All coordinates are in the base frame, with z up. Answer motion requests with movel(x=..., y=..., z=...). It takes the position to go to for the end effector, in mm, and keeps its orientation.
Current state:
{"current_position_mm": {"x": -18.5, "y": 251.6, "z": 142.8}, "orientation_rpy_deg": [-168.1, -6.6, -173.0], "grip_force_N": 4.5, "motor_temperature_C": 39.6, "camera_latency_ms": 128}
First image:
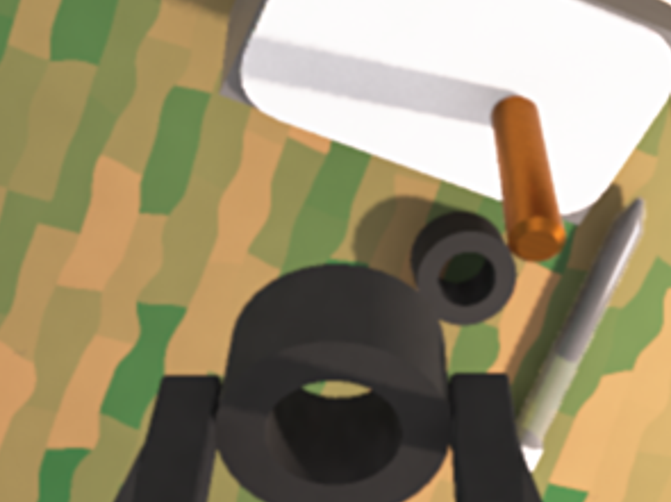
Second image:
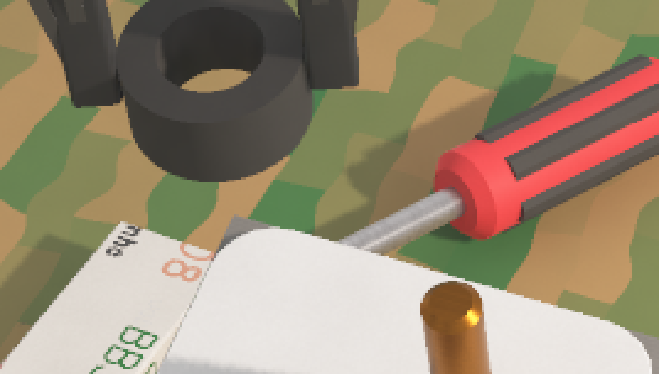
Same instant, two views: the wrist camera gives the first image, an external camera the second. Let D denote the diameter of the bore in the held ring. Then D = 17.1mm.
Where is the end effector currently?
{"x": -18.5, "y": 251.6, "z": 142.8}
